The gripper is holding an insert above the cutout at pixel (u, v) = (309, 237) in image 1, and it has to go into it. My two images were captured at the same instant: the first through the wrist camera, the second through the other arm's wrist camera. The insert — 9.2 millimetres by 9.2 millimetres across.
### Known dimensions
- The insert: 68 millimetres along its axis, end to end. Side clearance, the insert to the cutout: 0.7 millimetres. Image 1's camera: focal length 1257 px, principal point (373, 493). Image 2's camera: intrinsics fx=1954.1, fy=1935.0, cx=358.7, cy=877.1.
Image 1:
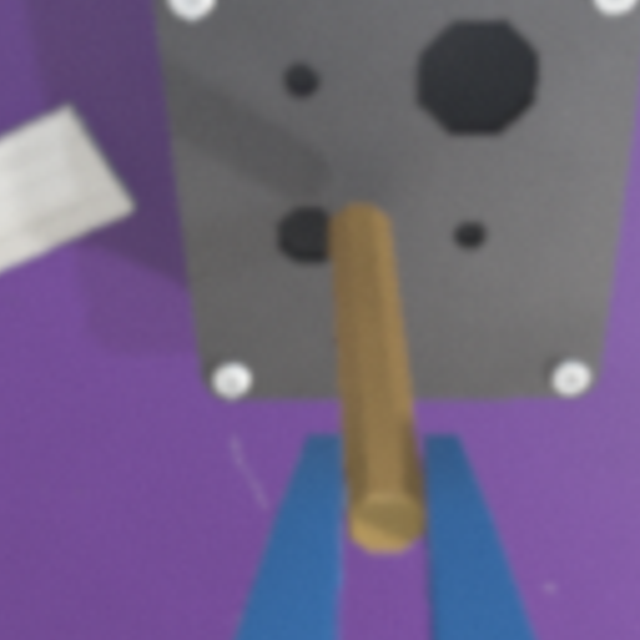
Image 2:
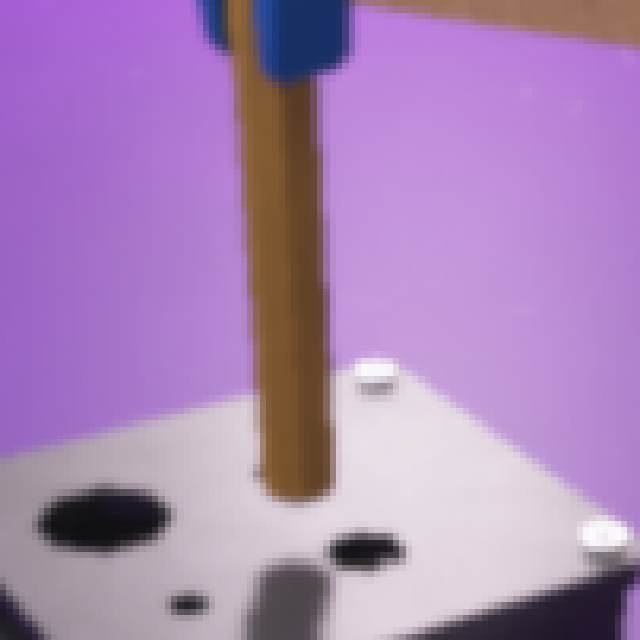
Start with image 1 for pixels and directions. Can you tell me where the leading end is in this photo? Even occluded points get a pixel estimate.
(359, 229)
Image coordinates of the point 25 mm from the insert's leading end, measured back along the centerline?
(367, 319)
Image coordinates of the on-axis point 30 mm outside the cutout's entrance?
(300, 343)
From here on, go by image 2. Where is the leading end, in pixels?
(300, 490)
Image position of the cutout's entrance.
(365, 551)
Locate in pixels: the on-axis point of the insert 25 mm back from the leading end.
(289, 309)
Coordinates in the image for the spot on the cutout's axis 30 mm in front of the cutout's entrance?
(363, 340)
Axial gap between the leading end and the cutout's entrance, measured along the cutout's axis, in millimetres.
7 mm
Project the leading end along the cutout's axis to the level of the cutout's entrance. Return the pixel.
(301, 535)
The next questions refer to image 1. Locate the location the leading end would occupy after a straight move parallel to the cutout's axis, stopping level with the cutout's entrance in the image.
(360, 208)
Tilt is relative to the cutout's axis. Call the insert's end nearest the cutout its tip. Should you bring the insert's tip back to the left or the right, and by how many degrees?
The right, 3.2°
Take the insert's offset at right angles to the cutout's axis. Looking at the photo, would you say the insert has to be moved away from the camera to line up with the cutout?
Yes
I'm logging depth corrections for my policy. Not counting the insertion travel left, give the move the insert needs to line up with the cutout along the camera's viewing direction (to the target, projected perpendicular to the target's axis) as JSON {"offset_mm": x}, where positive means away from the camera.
{"offset_mm": 6}
